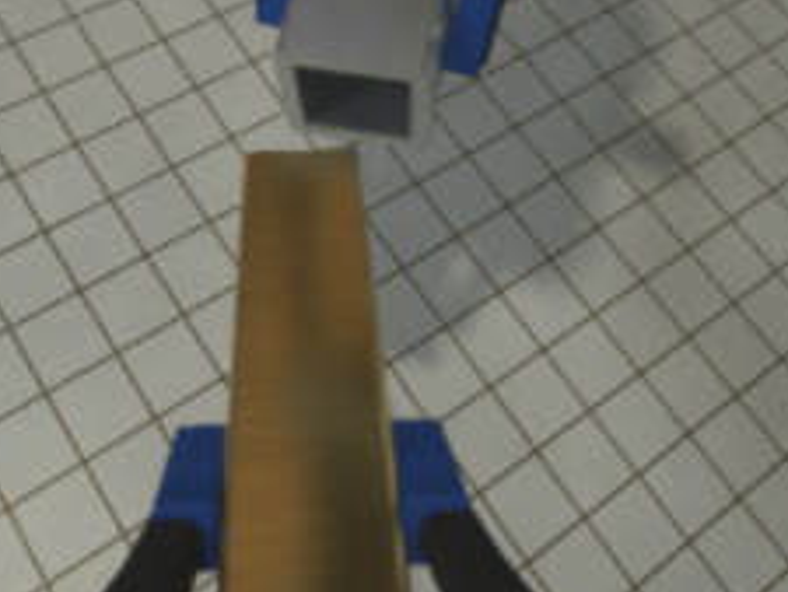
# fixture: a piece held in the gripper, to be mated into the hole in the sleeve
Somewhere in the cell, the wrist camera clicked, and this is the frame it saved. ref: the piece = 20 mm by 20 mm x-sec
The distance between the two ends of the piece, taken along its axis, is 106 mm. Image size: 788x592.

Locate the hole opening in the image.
[354, 105]
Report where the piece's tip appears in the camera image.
[302, 197]
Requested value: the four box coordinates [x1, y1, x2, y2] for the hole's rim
[292, 64, 411, 142]
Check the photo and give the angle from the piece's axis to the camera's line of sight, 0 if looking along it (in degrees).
36°
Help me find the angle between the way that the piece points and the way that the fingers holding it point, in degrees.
25°
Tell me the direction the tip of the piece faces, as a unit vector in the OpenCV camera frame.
[-0.02, -0.57, 0.82]
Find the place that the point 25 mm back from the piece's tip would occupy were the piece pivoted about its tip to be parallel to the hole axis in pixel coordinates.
[267, 329]
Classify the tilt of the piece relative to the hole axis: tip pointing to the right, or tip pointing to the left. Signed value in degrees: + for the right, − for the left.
-10
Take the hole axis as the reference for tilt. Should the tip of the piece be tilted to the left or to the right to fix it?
The tip should be tilted to the right.
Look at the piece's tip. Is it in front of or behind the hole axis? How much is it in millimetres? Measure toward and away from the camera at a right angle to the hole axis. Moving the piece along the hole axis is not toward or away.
behind, 1.0 mm
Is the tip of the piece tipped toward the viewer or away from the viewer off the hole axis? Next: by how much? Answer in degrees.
away, 32°
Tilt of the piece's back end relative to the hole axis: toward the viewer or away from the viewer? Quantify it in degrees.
toward, 32°
